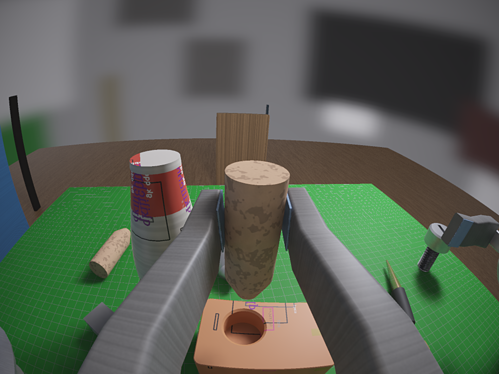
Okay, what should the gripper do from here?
It's lined up and straight, so guide it straight in.
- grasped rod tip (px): (247, 291)
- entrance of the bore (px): (244, 326)
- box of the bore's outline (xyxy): [223, 310, 264, 343]
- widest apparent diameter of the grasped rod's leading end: 22 px
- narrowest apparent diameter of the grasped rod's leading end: 17 px
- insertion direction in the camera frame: [-0.06, 0.90, 0.43]
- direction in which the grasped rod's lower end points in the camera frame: [-0.06, 0.90, 0.43]
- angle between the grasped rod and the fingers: 93°
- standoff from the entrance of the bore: 39.1 mm
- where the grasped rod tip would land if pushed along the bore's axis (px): (244, 326)
